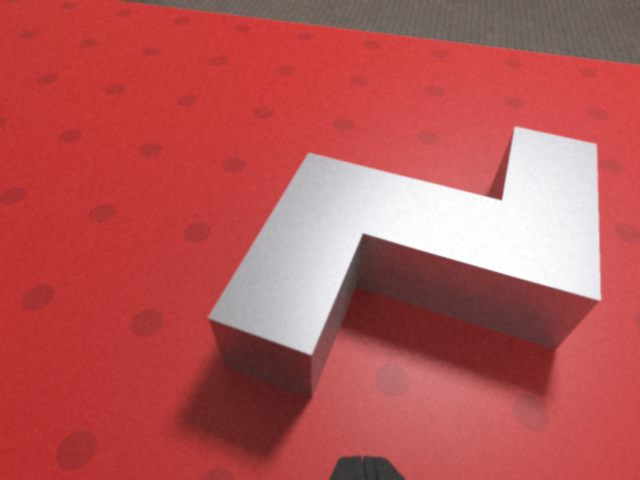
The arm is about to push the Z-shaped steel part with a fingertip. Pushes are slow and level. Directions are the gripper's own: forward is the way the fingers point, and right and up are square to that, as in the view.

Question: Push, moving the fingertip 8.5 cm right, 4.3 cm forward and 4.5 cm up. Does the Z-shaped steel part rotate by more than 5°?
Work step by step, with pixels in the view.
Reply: The push goes from [362, 464] to [629, 243].
In the view, it goes mostly right.
The center of mass is at [425, 246]. Projected to the push's height, it's at [427, 240].
The push's line passes below the center of mass.
Pushing right, below the center of mass, turns it counterclockwise.
Answer: Yes
